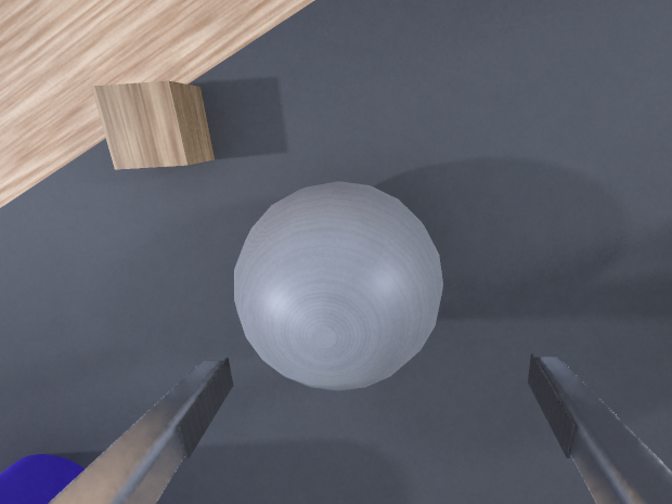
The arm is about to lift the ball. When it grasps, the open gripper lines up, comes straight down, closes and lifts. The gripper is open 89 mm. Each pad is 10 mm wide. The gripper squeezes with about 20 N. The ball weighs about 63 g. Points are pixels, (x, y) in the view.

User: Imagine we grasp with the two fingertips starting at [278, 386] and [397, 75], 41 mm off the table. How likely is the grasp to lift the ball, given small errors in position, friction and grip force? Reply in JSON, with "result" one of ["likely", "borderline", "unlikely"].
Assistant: {"result": "borderline"}
